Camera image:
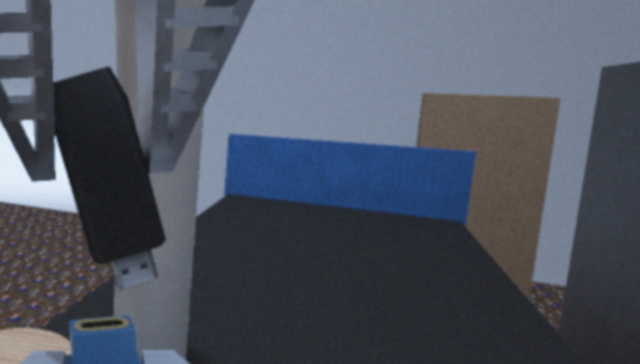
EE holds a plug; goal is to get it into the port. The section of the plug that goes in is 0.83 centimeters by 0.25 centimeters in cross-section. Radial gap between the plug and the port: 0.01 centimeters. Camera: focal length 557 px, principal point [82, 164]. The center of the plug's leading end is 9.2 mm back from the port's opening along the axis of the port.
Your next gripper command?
Tilt the plug's rear end 13° right and 3° away from the camera, pivoting on its tip. Move the plug 7 mm left and 2 mm away from the camera. Then push it straight in.
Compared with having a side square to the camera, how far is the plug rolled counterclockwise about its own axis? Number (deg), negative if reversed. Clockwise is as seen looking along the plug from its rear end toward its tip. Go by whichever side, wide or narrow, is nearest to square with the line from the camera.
5
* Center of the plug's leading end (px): [137, 282]
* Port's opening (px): [101, 324]
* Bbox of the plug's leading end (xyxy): [116, 275, 158, 290]
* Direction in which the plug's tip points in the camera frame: [0.27, 0.94, 0.18]
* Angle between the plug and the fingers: 15°
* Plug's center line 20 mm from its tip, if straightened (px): [134, 178]
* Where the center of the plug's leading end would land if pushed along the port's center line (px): [139, 328]
